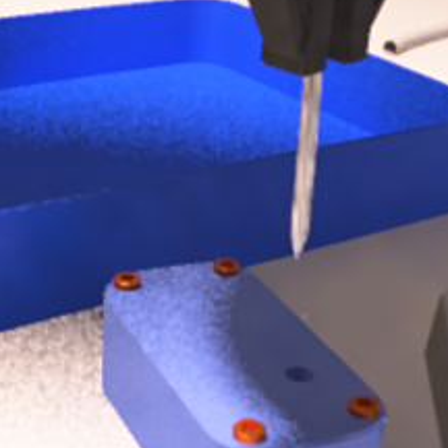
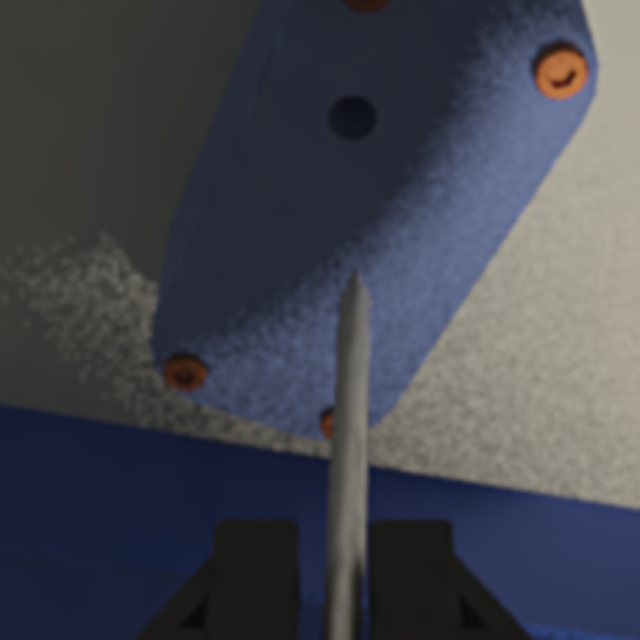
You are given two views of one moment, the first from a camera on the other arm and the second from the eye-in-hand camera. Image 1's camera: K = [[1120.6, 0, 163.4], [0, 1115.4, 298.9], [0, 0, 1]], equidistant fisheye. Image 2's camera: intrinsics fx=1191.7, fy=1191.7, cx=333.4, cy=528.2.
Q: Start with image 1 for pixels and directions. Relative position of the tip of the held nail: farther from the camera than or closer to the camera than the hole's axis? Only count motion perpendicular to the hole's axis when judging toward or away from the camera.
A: Farther
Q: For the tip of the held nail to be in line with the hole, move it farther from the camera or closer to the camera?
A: Closer
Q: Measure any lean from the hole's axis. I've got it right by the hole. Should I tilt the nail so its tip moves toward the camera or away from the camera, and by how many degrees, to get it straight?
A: Tip away from the camera, 3°
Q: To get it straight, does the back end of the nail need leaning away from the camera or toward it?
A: Toward the camera
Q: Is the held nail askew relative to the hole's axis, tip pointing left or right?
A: Right
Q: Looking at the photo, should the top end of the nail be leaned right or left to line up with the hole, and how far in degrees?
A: Right, 2°
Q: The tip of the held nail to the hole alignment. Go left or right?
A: Right
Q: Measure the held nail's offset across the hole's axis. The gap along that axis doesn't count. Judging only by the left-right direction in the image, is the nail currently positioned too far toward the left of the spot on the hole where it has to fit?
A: Yes
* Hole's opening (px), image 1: (299, 374)
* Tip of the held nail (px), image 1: (297, 258)
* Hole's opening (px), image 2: (352, 118)
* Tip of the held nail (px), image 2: (356, 269)
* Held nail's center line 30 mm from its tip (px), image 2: (346, 526)
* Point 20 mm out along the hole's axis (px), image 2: (352, 235)
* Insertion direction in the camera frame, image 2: [0.01, -0.75, 0.66]
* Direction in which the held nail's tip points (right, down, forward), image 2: [0.04, -0.78, 0.62]
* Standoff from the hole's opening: 0.021 m
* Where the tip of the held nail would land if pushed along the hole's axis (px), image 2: (355, 148)
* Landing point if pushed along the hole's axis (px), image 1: (283, 367)
